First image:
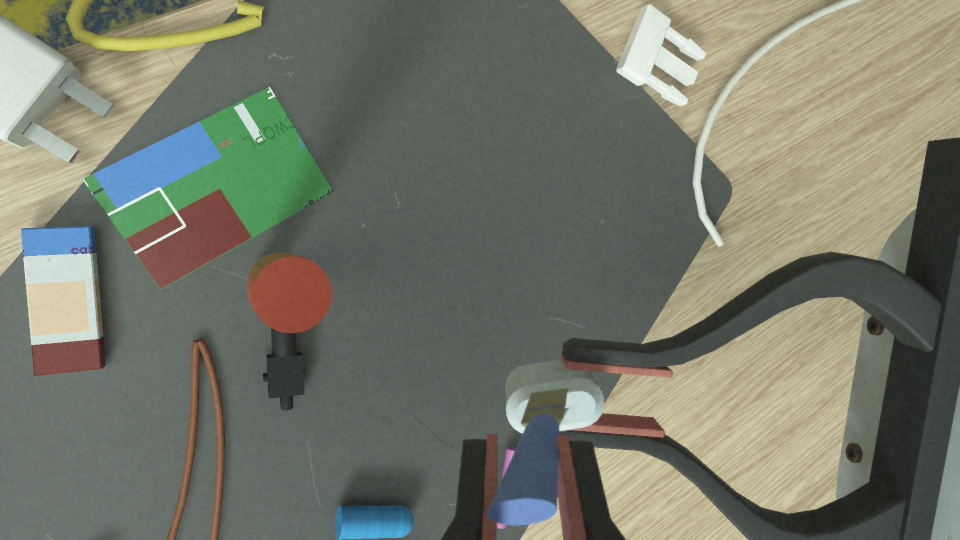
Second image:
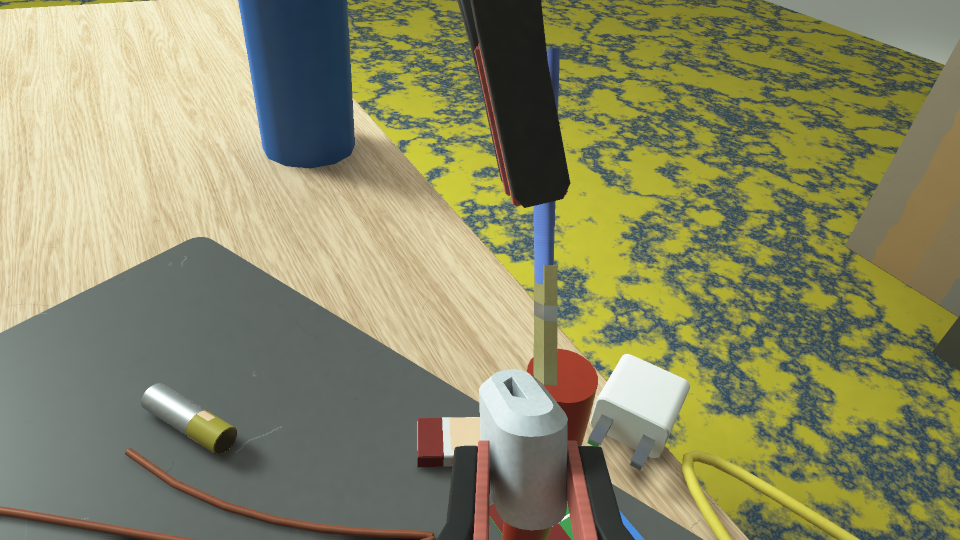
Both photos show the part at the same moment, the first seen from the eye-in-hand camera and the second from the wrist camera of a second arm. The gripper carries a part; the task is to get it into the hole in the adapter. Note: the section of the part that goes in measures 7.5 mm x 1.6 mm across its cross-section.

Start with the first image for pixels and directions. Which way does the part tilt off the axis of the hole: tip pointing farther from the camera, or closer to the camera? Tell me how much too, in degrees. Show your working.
Tip at (550, 394)
30 mm back along its center line: (536, 452)
If it were straight, that would be at (566, 459)
The difference has a component of 11.9 px closer to the camera
At about 6.29 px/mm, that's 11.9 / 6.29 = 1.9 mm
Its back end leans asin(1.9 / 30) = 4° that way, so its tip points farther from the camera
Answer: farther, 4°
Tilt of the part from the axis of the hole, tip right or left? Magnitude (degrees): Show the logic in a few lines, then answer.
Tip at (550, 394)
30 mm back along its center line: (536, 452)
If it were straight, that would be at (566, 459)
The difference has a component of 27.6 px left
At about 6.6 px/mm, that's 27.6 / 6.6 = 4.2 mm
Its back end leans asin(4.2 / 30) = 8° that way, so its tip points right
Answer: right, 8°
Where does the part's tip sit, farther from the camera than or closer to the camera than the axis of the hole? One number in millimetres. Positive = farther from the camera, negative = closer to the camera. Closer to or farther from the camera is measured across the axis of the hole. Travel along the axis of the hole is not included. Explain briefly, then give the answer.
The first image: tip at (550, 394), hole at (550, 414)
The second image: tip at (543, 380), hole at (513, 388)
Let g be the gap along the axis, d the offset away from the first image's camera, and s the offset to the right in the first image
s ≈ 0.9 mm
In the first image it looks -3.9 mm out along the axis: 0.36 g + 0.93 d - 0.01 s = -3.9
In the second image it looks 1.1 mm out along the axis: 0.9 g - 0.15 d - 0.41 s = 1.1
Solving: g = 0.9 mm, d = -4.5 mm
Answer: -4.5
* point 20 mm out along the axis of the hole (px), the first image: (560, 457)
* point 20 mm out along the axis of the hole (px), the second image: (512, 262)
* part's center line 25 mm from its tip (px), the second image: (544, 218)
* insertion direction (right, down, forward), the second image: [0.03, 0.97, 0.26]
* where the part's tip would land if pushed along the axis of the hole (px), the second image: (543, 385)
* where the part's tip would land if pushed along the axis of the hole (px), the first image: (549, 392)
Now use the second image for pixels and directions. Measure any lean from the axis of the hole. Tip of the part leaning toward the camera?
Yes
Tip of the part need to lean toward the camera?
No
